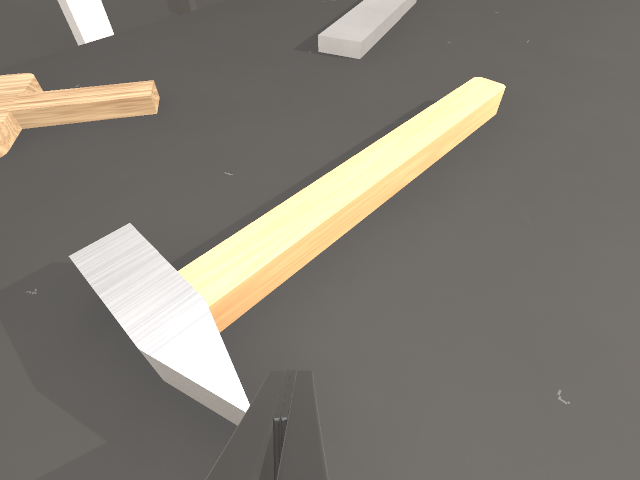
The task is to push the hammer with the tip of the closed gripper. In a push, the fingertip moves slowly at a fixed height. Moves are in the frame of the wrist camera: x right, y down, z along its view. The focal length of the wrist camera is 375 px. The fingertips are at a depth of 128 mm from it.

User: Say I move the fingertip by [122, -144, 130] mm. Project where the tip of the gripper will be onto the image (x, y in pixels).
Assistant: [483, 106]

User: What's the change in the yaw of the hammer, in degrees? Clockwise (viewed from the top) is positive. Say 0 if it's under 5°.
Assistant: 0
